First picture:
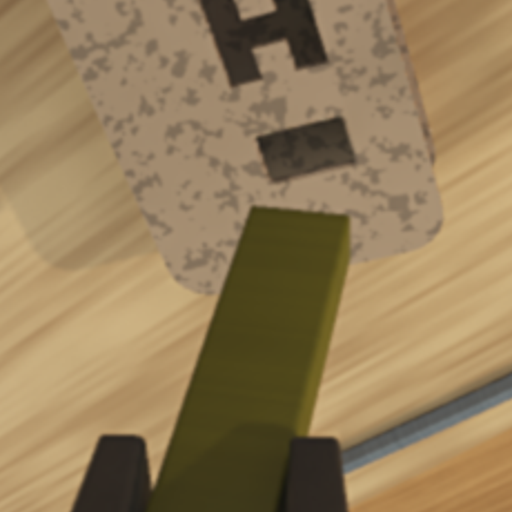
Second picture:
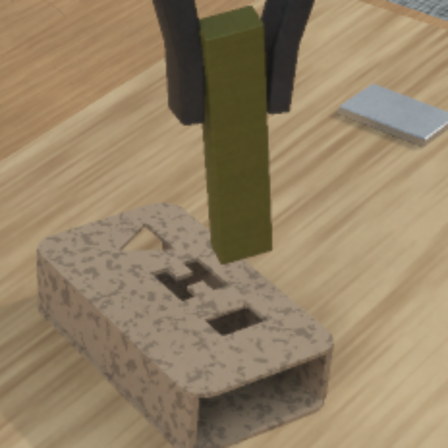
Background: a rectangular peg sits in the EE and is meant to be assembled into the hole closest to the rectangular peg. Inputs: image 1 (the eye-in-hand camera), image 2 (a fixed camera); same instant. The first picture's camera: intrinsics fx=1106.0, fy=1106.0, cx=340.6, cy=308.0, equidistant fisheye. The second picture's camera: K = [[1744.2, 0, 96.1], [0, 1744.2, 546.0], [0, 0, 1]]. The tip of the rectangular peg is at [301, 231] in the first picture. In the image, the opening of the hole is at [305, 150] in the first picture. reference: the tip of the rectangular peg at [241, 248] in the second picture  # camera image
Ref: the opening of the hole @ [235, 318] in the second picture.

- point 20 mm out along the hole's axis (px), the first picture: [302, 200]
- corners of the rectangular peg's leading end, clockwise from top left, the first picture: [250, 203], [351, 213], [351, 259], [253, 249]
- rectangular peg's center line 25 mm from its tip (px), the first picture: [275, 320]
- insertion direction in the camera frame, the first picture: [0.00, -0.63, 0.78]
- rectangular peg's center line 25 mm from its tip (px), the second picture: [238, 195]
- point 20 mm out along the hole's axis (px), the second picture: [239, 274]
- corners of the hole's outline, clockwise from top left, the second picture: [203, 318], [247, 302], [266, 319], [222, 335]
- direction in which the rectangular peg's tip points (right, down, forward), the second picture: [0.11, 0.62, 0.77]
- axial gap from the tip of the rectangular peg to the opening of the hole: 31.3 mm
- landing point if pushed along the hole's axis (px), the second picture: [235, 318]
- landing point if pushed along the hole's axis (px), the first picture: [305, 150]
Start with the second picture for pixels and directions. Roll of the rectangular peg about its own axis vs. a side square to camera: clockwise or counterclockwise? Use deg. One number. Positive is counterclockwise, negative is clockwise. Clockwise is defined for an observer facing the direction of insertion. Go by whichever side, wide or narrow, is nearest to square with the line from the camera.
17
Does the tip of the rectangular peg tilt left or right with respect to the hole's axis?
right
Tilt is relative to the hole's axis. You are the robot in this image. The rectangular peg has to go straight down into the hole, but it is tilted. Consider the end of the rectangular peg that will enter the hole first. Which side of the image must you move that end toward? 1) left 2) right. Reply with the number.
1
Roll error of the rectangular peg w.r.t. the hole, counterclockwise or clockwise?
clockwise
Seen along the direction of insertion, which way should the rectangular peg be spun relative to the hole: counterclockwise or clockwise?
It should be spun counterclockwise.
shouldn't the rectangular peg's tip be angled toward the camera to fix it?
yes
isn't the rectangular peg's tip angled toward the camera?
no
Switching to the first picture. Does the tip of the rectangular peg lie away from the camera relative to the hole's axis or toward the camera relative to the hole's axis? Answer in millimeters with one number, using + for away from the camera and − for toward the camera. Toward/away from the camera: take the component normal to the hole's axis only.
0.0
